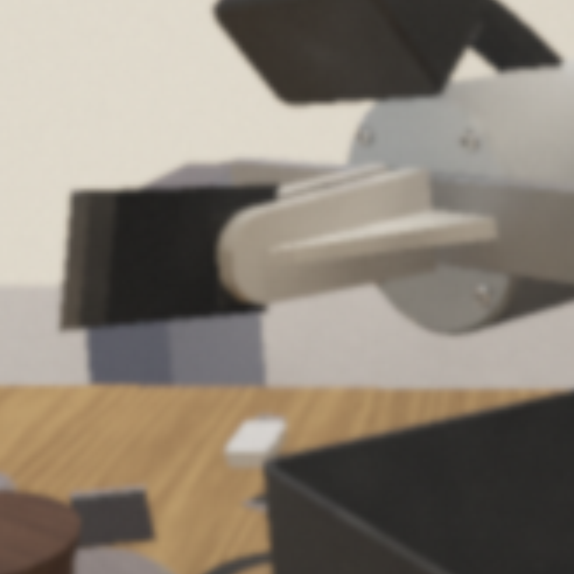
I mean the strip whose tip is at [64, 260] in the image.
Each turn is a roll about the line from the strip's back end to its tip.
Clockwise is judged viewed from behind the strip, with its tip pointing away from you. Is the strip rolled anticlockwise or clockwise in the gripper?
anticlockwise
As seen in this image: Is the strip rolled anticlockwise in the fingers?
no
